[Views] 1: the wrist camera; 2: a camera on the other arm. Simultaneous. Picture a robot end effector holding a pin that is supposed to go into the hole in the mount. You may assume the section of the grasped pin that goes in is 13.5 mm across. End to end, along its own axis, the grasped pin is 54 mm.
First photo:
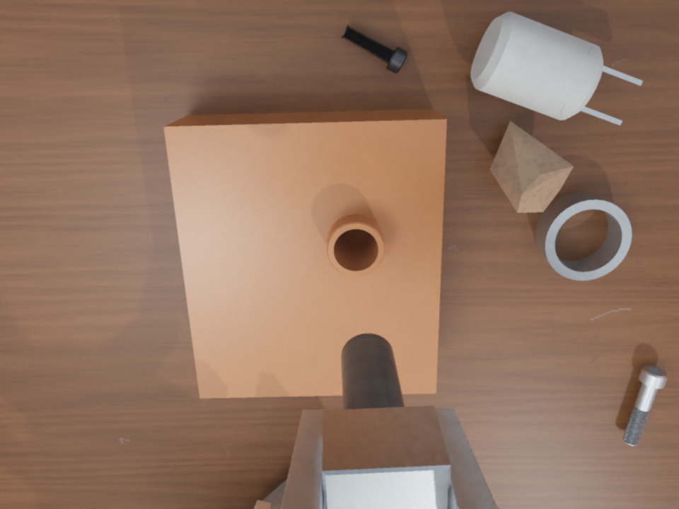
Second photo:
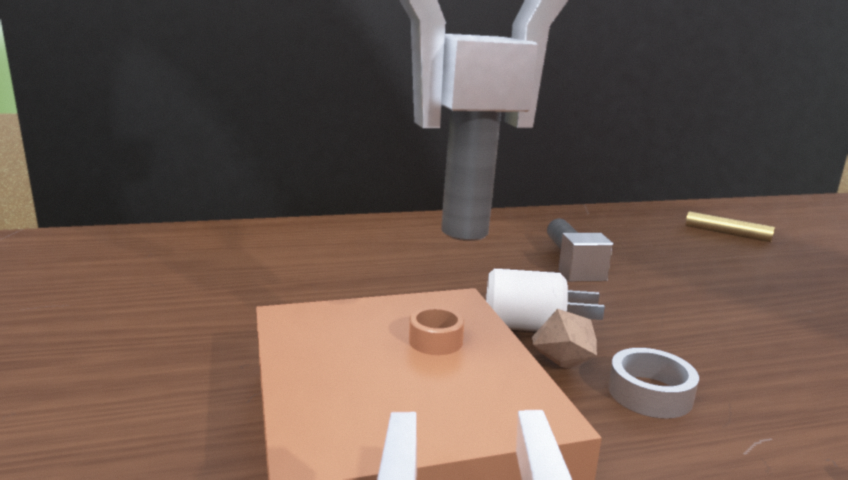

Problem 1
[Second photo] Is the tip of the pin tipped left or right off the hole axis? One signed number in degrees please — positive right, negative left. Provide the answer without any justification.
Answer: -1
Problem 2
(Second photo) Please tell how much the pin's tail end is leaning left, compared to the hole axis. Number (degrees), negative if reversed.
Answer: -1
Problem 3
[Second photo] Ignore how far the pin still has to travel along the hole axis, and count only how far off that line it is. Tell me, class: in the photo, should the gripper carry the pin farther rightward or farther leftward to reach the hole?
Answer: It should carry it farther leftward.
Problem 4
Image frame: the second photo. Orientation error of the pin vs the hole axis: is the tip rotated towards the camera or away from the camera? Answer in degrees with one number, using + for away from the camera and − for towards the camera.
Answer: 0
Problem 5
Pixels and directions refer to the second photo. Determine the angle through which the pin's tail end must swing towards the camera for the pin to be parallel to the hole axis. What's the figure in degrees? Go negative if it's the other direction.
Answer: 0
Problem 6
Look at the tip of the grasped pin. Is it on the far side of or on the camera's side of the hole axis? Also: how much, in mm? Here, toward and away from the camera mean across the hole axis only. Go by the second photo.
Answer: 14 mm to the camera's side
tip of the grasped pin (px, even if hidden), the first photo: [367, 354]
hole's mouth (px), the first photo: [355, 250]
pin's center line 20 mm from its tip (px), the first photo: [372, 401]
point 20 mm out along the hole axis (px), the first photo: [357, 275]
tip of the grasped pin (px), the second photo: [464, 233]
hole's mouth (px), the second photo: [437, 318]
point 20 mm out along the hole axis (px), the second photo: [439, 261]
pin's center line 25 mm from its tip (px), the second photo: [472, 147]
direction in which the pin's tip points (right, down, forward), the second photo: [-0.06, 0.94, 0.35]
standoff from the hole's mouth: 35 mm
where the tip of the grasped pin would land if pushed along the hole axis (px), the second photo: [457, 341]
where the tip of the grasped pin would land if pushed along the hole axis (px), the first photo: [362, 297]
